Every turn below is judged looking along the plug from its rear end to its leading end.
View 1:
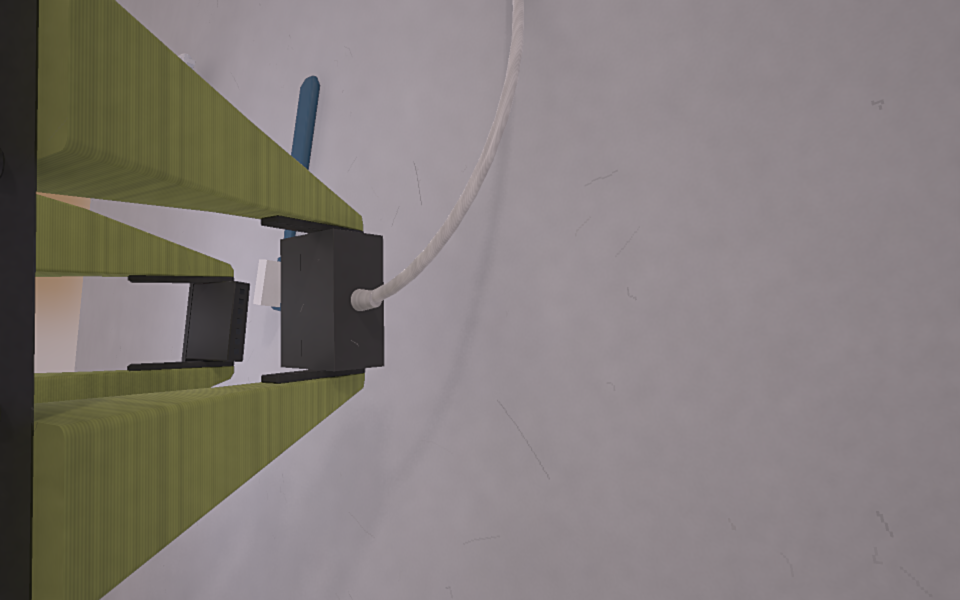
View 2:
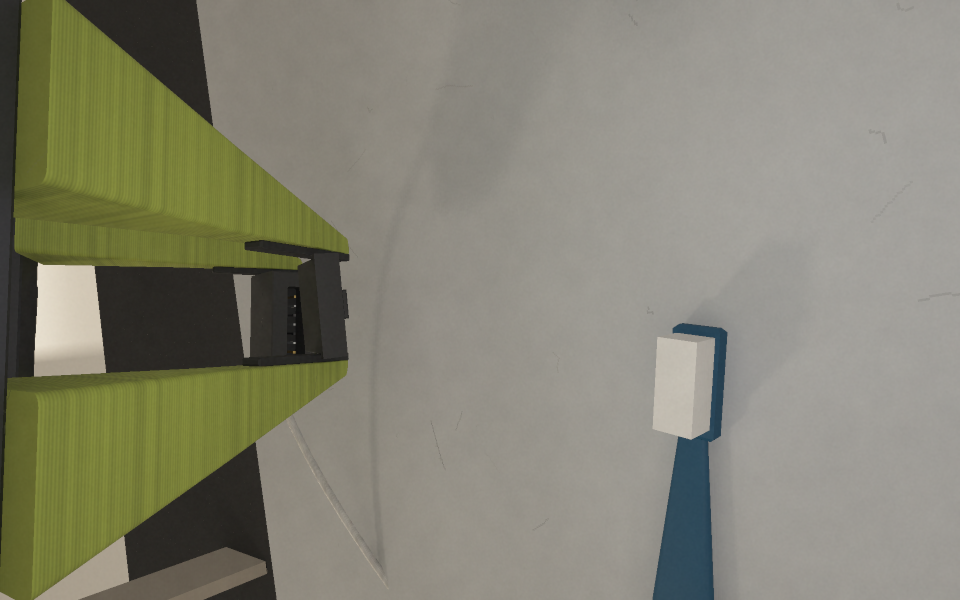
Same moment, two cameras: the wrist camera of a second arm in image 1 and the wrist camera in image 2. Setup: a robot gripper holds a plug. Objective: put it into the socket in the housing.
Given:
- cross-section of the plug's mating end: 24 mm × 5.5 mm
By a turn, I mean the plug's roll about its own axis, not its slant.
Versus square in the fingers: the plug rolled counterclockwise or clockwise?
Counterclockwise
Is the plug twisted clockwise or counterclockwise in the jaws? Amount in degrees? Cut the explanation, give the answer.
6 deg counterclockwise
